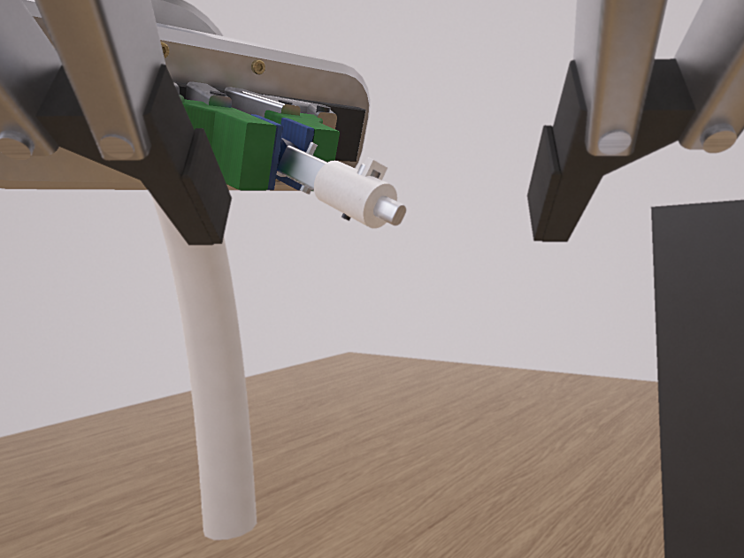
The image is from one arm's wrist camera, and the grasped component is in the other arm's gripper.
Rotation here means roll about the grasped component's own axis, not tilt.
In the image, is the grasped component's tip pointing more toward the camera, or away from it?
Toward
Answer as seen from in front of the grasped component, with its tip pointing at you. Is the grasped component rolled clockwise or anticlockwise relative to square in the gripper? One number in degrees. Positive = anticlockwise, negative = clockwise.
-20
